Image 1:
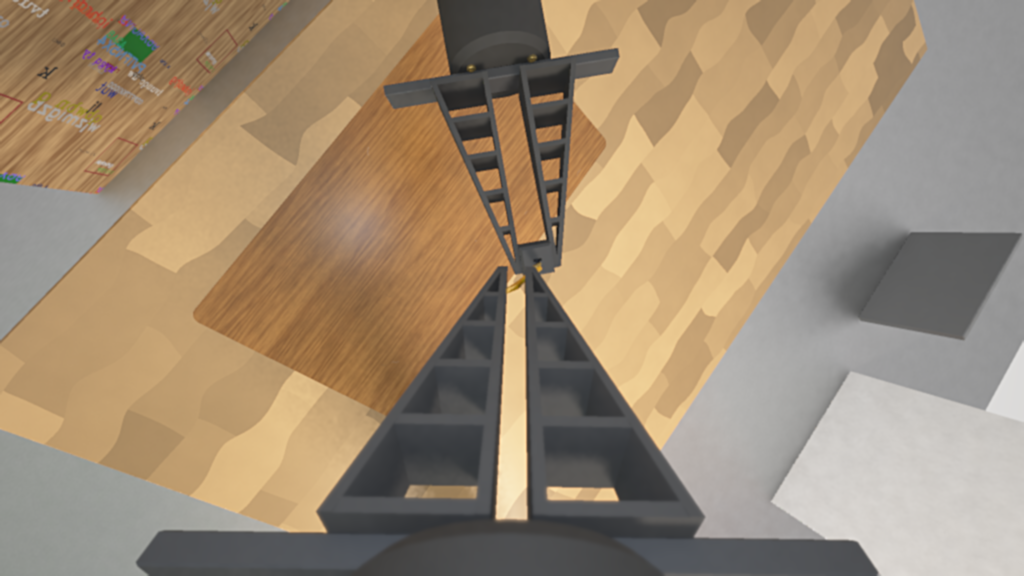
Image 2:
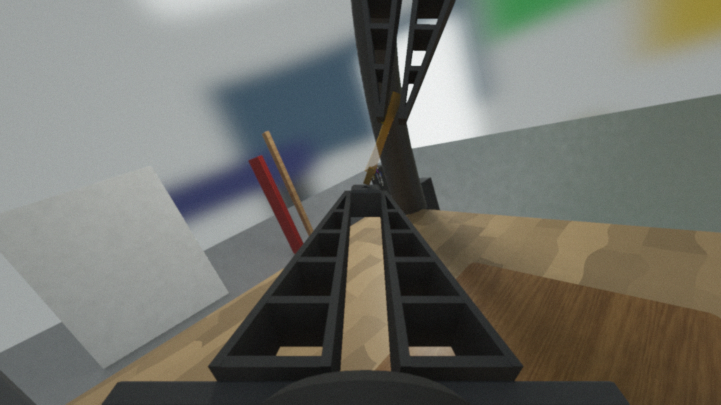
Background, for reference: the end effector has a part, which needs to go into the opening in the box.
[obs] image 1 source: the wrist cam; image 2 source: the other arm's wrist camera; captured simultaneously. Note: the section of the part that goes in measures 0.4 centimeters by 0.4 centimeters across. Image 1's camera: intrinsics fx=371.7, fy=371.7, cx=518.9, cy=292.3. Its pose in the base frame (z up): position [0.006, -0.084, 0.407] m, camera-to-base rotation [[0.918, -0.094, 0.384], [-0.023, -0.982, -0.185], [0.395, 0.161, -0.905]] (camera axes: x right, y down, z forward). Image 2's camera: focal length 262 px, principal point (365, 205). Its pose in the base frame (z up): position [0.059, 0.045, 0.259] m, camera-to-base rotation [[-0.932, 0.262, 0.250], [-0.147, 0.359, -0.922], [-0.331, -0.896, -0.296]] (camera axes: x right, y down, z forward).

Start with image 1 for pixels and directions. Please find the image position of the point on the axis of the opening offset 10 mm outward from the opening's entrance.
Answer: (540, 266)
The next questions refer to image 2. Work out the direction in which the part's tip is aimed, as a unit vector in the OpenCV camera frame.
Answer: [-0.33, 0.88, 0.34]
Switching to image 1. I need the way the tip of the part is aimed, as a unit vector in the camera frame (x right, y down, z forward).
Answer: [0.26, -0.24, 0.93]
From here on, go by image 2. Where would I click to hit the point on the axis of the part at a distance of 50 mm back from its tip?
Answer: (395, 100)
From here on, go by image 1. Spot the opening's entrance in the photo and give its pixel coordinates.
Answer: (537, 262)
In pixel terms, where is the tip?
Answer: (538, 266)
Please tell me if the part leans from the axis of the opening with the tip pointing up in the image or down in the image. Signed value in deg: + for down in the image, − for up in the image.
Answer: +1
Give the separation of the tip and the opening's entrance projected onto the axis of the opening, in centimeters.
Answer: 0.2 cm
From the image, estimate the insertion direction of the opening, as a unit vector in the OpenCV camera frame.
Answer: [-0.08, -0.26, 0.96]
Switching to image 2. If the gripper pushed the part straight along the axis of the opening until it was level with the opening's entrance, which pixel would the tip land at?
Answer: (365, 186)
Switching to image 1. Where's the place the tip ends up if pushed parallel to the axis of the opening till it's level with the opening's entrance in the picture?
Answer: (538, 266)
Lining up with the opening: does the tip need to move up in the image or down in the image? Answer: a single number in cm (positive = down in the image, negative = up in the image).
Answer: -0.2
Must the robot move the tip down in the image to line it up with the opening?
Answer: No
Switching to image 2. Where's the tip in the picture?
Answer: (365, 183)
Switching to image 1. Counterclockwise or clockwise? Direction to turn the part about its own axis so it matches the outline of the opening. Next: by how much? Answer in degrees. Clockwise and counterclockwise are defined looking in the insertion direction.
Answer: Can't tell exactly from this view: somewhere between 19 degrees clockwise and 13 degrees counterclockwise. I'd look again from closer, or from another side.
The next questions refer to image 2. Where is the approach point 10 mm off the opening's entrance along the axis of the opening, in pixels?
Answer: (365, 170)
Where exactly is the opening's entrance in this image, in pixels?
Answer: (365, 186)
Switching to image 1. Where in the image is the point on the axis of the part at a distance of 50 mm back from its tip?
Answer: (513, 287)
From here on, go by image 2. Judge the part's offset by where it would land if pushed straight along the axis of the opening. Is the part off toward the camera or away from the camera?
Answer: away from the camera
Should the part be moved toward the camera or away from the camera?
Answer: toward the camera
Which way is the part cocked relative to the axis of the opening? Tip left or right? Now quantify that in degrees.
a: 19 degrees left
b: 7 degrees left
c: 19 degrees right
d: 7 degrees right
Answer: a
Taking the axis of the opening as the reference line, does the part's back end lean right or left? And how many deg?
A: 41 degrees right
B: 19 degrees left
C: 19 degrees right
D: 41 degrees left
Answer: C
